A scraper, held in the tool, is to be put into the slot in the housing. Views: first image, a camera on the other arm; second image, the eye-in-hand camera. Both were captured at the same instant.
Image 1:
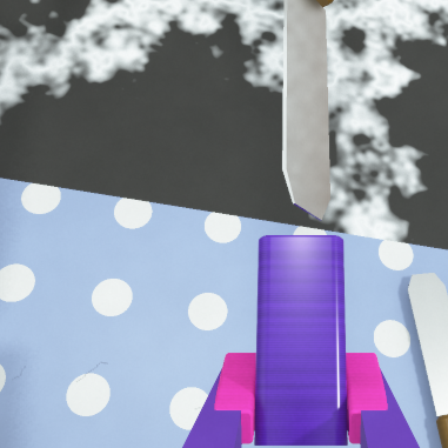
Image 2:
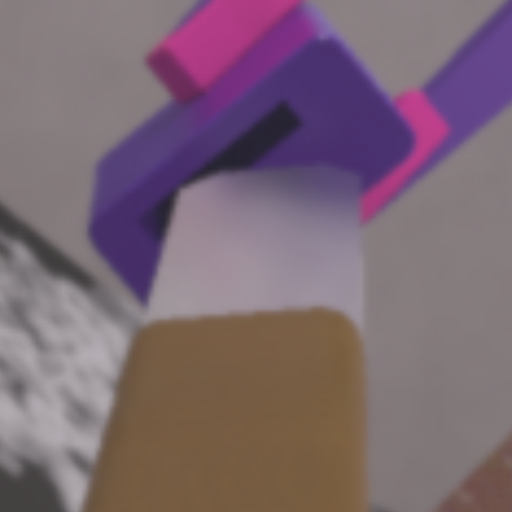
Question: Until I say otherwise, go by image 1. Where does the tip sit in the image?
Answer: [307, 212]

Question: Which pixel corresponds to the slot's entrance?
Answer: [316, 258]

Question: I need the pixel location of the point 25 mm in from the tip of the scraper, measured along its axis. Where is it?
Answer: [307, 129]

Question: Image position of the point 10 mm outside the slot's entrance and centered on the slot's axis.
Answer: [316, 221]

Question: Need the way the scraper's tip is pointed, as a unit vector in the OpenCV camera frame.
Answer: [0.00, 0.91, -0.41]

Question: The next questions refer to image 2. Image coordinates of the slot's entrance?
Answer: [219, 172]

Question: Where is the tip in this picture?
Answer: [272, 171]

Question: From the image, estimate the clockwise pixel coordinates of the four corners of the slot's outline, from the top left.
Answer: [135, 220], [284, 99], [304, 123], [156, 244]

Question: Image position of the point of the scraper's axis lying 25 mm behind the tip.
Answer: [265, 224]

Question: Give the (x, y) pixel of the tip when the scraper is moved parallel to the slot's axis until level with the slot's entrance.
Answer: [267, 157]

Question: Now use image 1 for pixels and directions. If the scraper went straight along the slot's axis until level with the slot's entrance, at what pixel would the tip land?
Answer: [307, 252]

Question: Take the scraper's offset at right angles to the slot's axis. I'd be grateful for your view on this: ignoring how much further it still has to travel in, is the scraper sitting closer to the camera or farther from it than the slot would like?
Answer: closer

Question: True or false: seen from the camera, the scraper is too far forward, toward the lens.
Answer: True

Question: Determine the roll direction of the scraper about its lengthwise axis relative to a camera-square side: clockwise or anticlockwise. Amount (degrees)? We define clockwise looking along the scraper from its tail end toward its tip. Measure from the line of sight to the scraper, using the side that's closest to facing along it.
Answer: Clockwise, 33°

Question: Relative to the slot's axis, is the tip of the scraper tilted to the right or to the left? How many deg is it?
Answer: 0°

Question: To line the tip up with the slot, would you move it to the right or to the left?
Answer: Right

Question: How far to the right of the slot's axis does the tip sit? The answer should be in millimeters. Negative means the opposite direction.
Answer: -2.3

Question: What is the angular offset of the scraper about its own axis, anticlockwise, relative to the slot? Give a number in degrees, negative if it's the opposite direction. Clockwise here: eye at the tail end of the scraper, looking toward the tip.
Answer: -34

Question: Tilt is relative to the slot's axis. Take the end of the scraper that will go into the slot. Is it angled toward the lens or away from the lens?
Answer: Toward the lens

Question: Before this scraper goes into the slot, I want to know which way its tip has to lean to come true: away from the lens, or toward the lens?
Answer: Away from the lens
